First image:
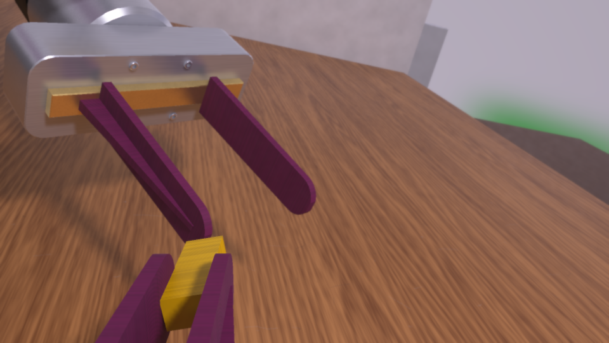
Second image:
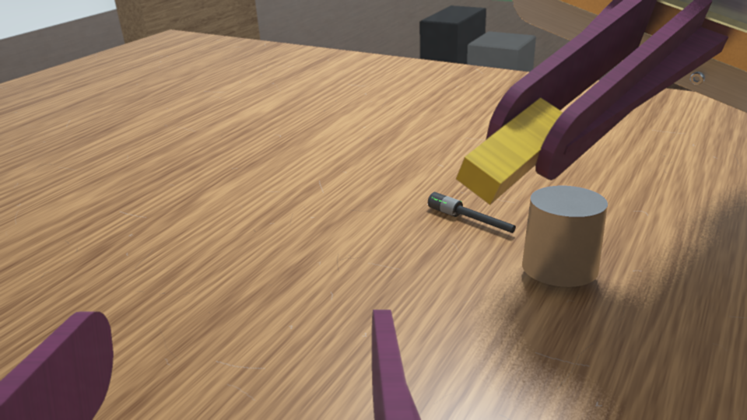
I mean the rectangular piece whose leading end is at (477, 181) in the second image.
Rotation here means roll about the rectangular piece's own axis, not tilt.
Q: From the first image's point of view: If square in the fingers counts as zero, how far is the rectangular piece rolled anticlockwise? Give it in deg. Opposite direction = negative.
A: 9
